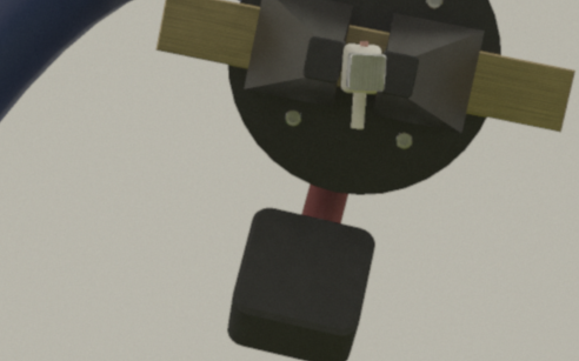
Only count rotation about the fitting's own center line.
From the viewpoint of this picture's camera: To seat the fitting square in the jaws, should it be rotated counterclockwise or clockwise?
Clockwise
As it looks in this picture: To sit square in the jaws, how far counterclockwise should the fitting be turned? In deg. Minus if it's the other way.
-8
